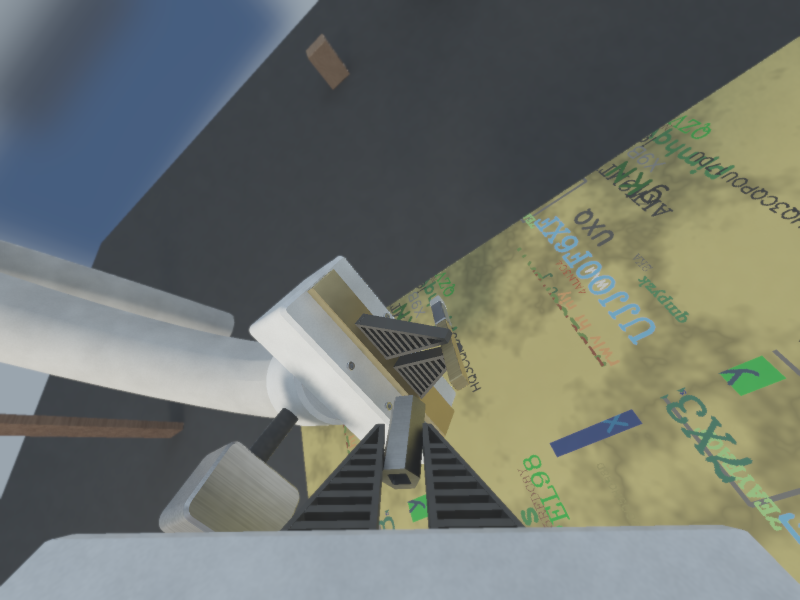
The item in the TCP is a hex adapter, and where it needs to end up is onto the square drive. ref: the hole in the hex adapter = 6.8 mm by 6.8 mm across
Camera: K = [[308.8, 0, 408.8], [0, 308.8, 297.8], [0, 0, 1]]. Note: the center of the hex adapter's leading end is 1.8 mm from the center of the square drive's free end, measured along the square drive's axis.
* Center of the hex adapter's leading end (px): (408, 405)
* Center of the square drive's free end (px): (459, 383)
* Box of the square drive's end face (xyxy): [450, 375, 469, 391]
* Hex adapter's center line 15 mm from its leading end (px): (404, 438)
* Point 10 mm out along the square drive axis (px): (464, 399)
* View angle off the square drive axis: 37°
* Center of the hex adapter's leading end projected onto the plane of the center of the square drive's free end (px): (408, 402)
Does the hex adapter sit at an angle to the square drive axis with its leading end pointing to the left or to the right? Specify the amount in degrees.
9° right
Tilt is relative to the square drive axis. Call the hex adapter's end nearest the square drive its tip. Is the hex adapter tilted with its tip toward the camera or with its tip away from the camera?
It's tilted 11° with its tip toward the camera.
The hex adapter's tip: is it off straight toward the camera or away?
Toward, by 11°.
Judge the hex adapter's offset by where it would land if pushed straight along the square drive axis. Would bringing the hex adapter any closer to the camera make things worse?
No
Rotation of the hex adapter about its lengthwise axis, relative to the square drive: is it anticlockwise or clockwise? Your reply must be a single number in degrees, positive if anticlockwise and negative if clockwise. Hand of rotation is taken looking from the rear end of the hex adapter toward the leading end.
-21
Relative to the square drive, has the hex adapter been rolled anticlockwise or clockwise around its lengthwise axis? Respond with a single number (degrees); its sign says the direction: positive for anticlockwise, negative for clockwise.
-21
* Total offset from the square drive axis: 23 mm
